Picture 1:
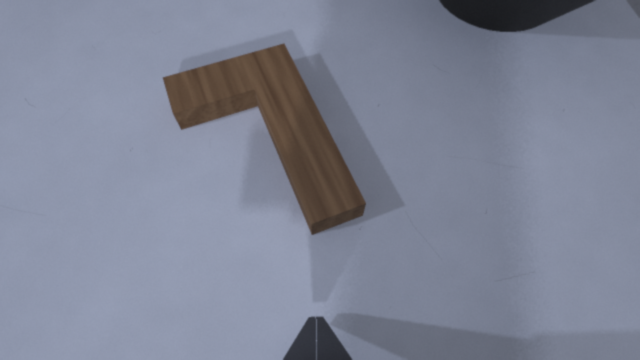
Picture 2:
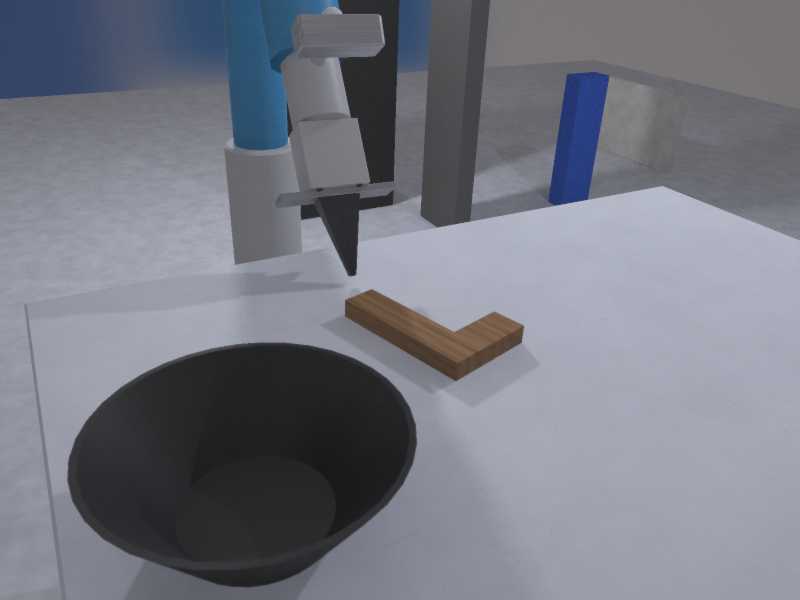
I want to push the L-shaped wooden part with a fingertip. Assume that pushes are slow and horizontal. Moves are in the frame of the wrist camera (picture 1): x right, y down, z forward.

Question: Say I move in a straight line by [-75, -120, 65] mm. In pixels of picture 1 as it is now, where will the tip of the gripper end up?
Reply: [187, 73]

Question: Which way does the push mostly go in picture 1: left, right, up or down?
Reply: up

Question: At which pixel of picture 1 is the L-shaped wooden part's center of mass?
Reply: [271, 118]

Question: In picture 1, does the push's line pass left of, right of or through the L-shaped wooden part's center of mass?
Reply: Left of it

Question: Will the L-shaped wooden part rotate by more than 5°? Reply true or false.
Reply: true

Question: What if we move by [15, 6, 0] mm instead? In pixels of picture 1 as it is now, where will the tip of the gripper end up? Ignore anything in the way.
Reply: [351, 336]

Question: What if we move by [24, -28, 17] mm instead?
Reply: [369, 247]
